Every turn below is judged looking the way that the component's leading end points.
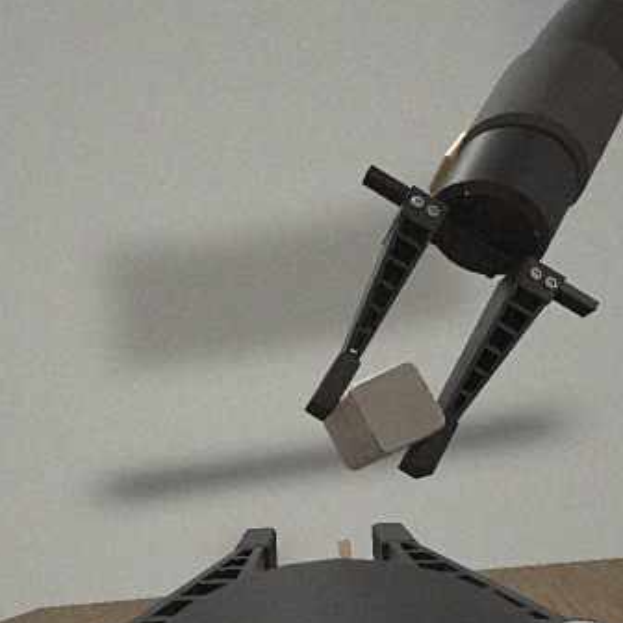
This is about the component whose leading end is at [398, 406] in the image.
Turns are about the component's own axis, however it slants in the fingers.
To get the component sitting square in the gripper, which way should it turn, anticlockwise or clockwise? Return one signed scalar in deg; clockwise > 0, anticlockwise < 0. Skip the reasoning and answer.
32

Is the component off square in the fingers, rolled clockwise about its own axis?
no
